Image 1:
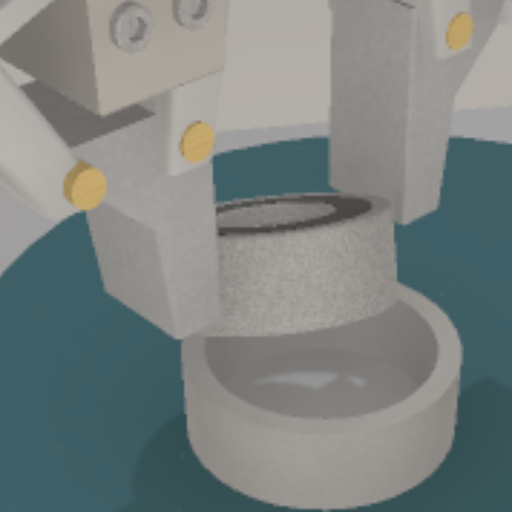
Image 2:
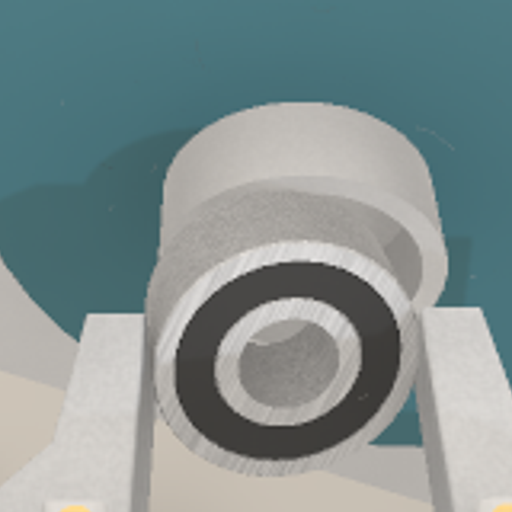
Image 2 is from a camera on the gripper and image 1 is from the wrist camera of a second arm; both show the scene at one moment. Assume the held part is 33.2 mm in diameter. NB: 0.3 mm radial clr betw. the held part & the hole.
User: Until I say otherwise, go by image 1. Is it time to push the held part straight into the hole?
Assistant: Not yet. Tilt the held part's rear end 6 deg right and 21 deg toward the camera, pivoting on its leading end. Move the held part 0.0058 m right. Then guide it straight in.
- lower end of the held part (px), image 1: [280, 305]
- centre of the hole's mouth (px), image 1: [321, 345]
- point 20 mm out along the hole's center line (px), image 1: [322, 221]
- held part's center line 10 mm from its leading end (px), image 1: [272, 233]
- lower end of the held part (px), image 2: [269, 302]
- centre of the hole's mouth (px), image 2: [301, 274]
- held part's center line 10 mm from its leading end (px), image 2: [284, 350]
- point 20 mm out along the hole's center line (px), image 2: [310, 409]
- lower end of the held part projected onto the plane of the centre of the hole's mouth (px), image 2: [268, 258]
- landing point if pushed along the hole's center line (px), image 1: [281, 347]
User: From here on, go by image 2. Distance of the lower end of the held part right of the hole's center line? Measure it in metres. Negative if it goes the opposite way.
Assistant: -0.0045
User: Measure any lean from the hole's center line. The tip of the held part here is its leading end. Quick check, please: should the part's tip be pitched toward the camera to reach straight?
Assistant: Yes
